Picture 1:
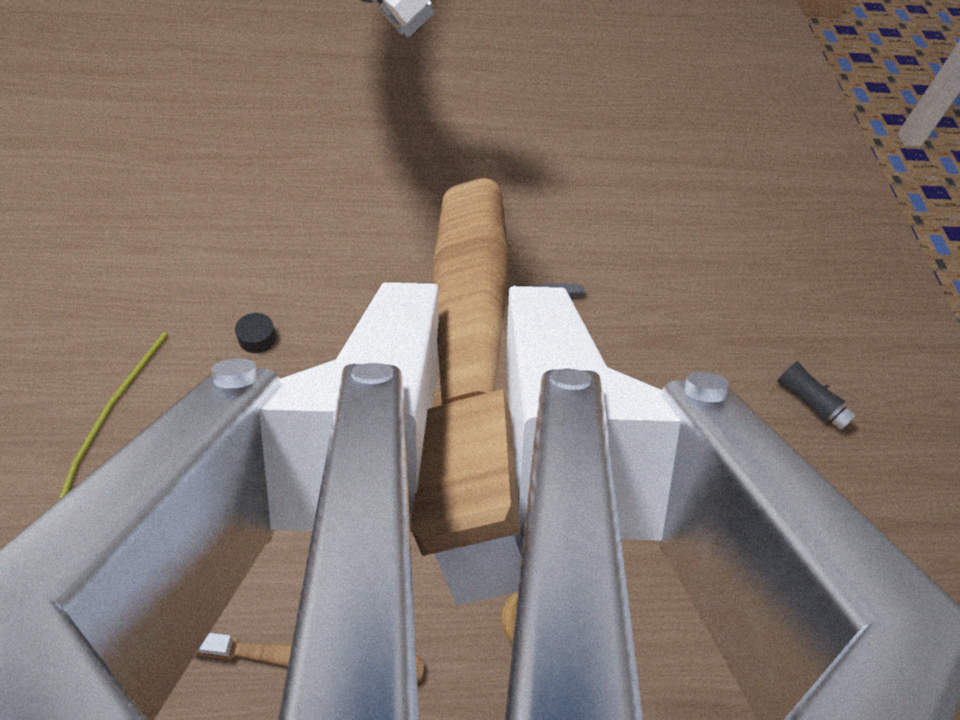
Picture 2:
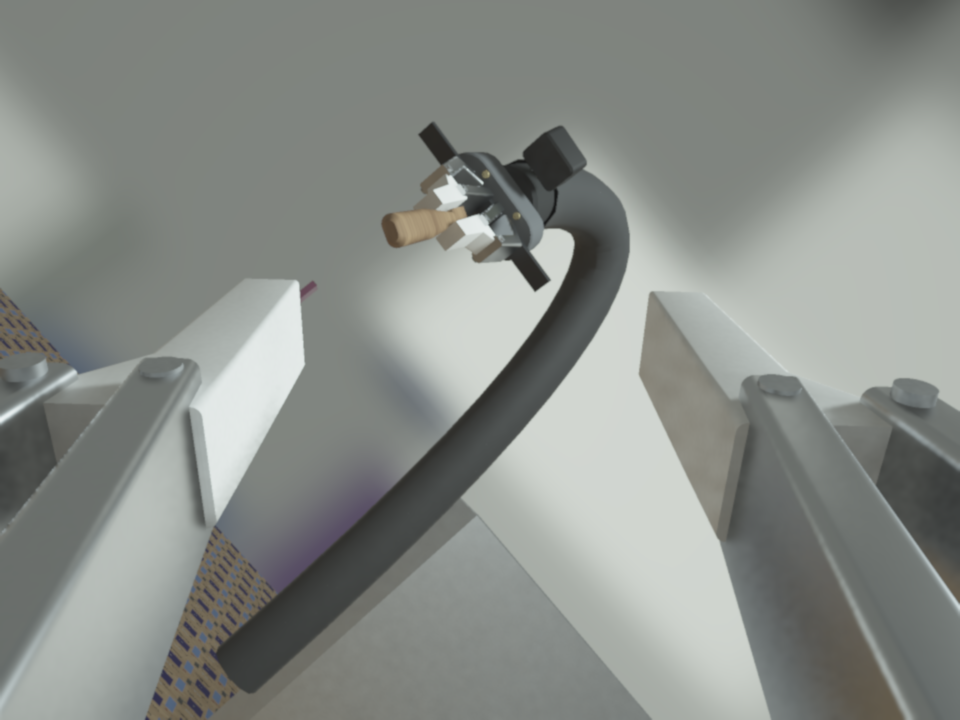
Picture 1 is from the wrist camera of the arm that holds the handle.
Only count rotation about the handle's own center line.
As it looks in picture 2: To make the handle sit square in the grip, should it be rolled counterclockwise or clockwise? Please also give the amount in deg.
Counterclockwise, 18.5 degrees
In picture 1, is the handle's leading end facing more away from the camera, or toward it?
Away
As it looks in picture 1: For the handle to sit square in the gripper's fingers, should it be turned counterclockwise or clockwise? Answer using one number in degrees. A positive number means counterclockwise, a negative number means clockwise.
-18.5
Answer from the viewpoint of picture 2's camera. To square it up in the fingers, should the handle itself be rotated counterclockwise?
Yes
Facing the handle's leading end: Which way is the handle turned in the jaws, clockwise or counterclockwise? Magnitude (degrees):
Clockwise, 18.5 degrees
